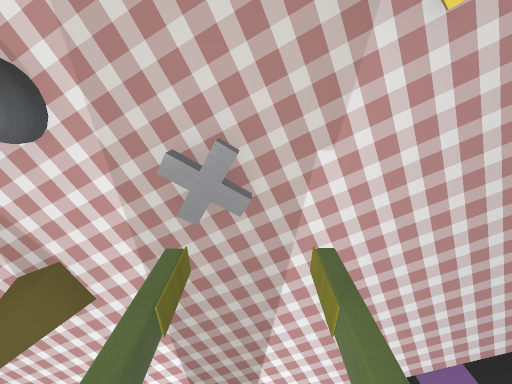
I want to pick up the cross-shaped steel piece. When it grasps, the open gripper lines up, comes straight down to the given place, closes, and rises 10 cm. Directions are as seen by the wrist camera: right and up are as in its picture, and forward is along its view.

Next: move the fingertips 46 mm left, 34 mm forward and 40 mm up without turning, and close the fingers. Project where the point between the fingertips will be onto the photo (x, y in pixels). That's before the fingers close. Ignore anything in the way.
(194, 195)

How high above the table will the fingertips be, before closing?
7 mm

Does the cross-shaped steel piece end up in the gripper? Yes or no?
No

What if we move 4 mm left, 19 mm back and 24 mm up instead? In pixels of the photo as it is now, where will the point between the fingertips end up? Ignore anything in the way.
(242, 226)

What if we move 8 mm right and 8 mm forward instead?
(262, 255)
